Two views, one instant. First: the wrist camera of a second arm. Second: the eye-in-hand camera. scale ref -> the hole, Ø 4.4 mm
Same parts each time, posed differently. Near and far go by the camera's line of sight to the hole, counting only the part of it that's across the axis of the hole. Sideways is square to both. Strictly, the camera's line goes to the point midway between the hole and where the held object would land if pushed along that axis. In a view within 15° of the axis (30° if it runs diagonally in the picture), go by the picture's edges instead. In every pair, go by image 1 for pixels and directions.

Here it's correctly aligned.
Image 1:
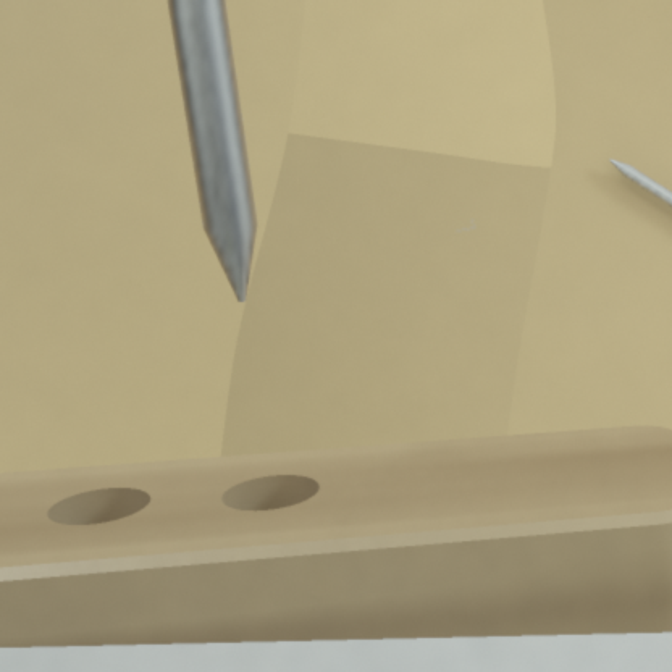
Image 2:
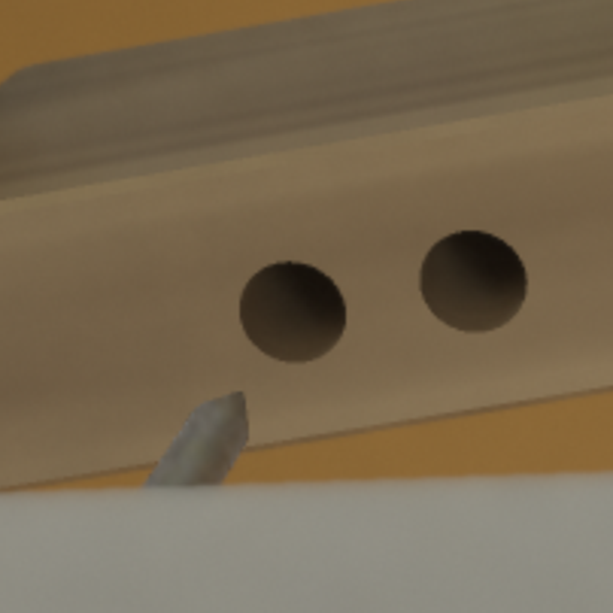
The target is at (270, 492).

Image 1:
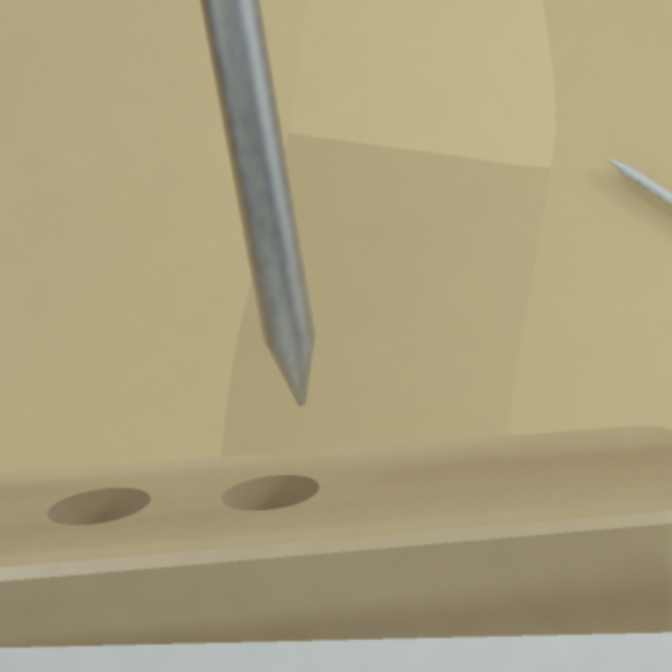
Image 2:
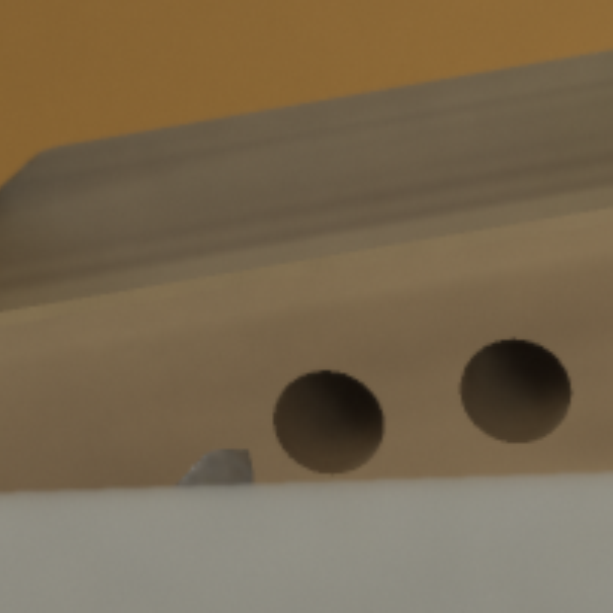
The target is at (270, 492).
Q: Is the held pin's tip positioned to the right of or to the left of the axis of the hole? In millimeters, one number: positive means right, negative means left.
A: 1.9

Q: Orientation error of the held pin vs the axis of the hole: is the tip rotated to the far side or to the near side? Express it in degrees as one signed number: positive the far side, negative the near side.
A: 6.0

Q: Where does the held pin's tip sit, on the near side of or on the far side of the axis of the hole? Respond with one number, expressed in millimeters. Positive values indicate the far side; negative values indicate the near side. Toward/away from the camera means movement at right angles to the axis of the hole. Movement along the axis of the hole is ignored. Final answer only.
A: -1.3

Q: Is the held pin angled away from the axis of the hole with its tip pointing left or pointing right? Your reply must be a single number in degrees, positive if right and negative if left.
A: 1.9

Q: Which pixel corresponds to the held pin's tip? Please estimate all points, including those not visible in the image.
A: (301, 404)

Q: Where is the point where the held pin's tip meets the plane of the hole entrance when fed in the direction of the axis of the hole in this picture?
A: (314, 496)

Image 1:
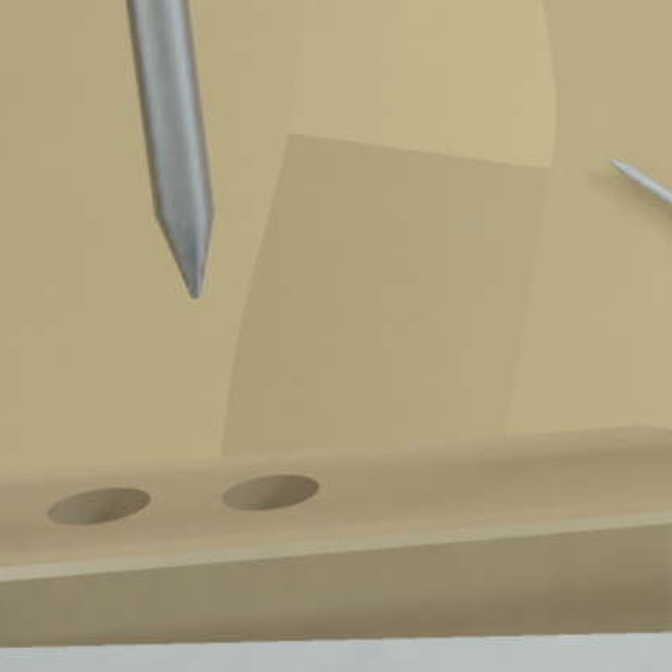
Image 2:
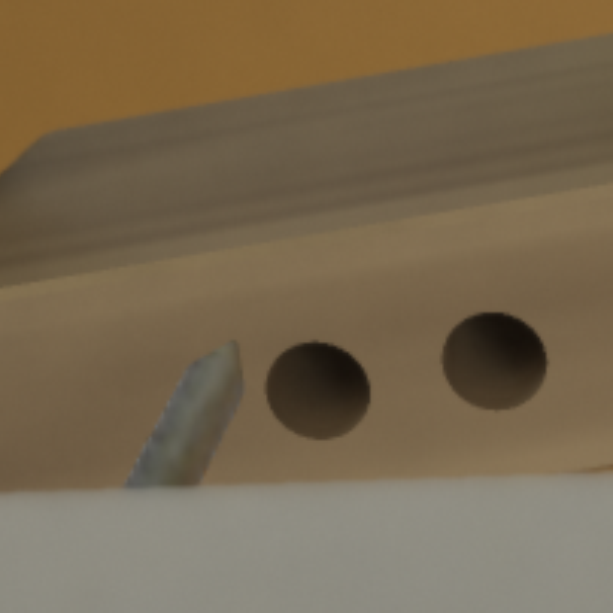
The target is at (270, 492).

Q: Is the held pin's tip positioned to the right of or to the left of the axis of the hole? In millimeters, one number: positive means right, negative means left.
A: -1.8

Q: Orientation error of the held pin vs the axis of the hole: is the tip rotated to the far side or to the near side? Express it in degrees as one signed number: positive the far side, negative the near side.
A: -4.7

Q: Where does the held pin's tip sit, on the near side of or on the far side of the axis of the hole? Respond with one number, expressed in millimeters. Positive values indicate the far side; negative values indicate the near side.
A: -6.0

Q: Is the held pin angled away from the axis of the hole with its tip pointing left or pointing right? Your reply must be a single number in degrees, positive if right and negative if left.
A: -1.7

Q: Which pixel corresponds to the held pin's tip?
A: (195, 297)

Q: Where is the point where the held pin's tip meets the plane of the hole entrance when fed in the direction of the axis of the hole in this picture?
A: (236, 548)

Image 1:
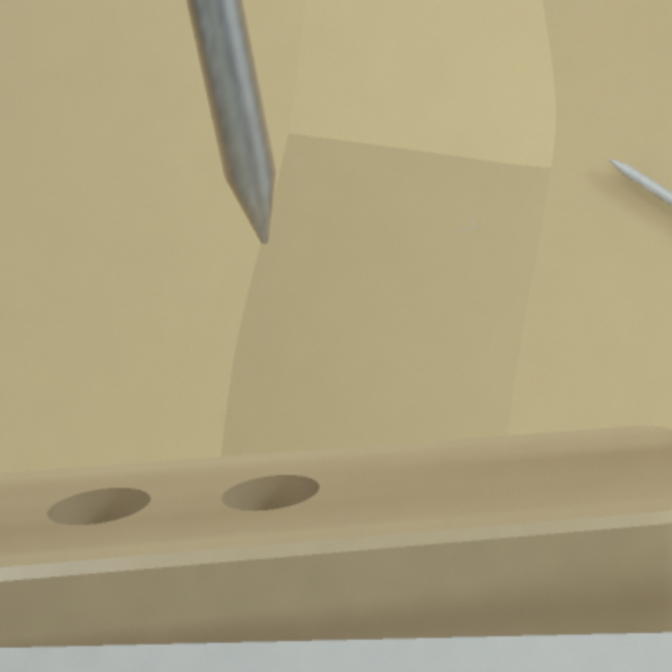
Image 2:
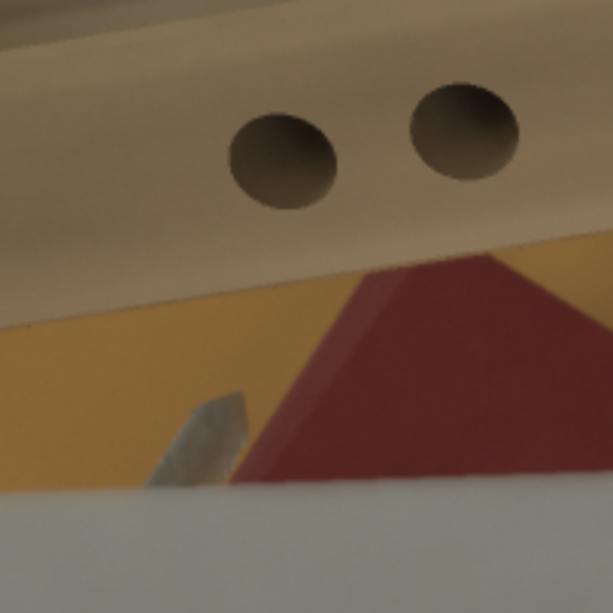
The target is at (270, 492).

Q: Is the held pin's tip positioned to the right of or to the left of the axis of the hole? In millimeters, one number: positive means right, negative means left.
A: 1.3

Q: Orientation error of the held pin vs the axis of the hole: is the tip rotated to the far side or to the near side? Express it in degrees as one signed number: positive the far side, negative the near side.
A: 10.7

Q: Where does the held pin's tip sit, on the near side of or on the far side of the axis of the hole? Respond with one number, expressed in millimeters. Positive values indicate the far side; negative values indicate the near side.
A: 3.9

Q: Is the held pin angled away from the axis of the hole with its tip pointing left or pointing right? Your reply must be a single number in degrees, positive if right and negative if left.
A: 3.2

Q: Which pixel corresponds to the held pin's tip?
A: (264, 242)

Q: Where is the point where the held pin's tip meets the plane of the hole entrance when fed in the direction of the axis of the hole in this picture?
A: (295, 459)

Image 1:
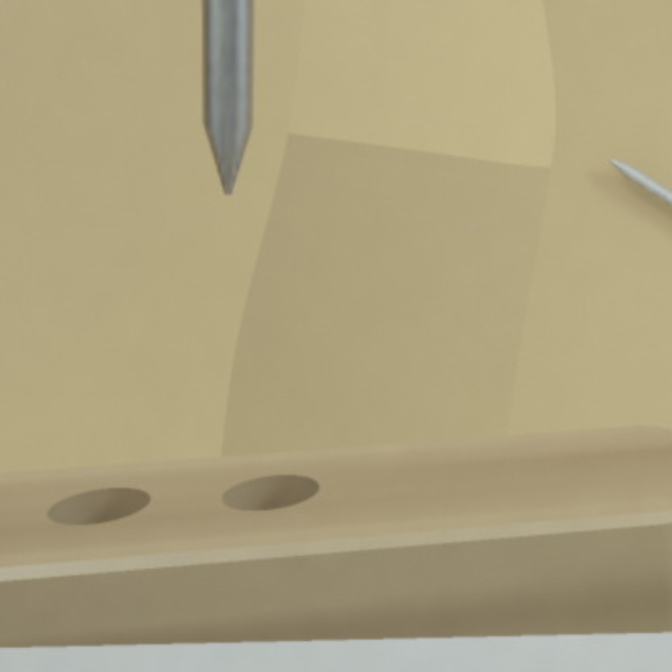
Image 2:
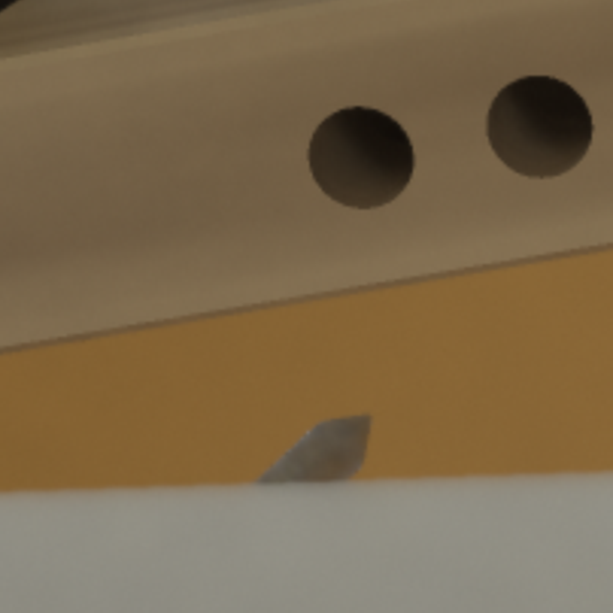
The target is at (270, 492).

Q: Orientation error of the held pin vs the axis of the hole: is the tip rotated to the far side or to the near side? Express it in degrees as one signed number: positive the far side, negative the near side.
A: 3.7

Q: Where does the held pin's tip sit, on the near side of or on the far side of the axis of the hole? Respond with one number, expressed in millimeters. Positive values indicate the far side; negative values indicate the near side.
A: 7.2

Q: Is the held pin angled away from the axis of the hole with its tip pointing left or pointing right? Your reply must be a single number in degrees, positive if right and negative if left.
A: -8.0

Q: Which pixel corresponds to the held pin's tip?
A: (227, 194)

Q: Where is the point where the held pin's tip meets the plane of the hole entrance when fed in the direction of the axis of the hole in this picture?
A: (265, 441)
